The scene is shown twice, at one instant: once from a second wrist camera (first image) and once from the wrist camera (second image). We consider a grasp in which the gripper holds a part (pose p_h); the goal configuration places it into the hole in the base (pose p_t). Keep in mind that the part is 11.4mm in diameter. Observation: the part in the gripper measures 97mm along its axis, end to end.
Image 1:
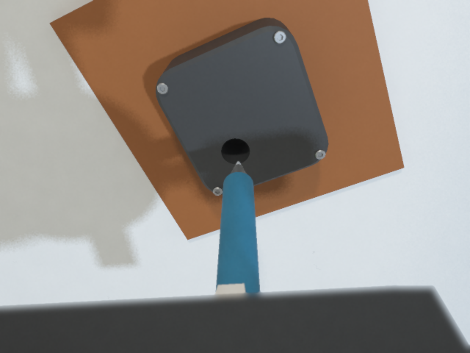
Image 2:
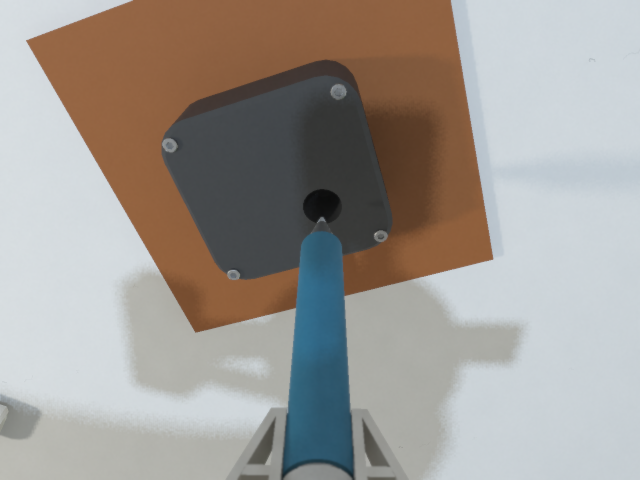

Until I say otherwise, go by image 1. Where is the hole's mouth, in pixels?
(235, 151)
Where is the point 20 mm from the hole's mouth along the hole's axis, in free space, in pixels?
(235, 174)
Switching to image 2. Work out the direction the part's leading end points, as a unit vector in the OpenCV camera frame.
[0.01, -0.51, 0.86]
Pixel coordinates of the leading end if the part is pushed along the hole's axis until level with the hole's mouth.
(322, 203)
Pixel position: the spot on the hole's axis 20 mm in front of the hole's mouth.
(322, 237)
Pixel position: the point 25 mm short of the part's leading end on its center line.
(321, 263)
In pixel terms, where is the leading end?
(321, 218)
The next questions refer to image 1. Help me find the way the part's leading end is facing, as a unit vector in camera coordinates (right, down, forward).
[0.01, -0.51, 0.86]
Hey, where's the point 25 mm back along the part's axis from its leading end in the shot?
(238, 195)
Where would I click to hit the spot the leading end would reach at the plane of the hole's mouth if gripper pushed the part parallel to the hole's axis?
(238, 151)
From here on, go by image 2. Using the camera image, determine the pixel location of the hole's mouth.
(322, 206)
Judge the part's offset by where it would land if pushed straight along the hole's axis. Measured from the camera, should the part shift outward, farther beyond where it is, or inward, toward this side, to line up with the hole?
Outward
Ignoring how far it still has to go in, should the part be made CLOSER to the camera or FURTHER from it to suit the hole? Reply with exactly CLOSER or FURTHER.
FURTHER
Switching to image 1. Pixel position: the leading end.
(238, 162)
